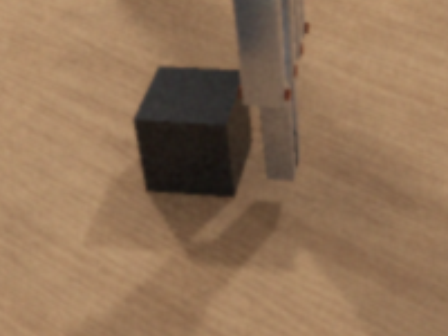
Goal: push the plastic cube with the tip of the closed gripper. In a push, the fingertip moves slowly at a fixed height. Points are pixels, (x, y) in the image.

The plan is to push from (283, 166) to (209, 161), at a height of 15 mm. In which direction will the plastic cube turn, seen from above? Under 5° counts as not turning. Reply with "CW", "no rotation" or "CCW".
CW
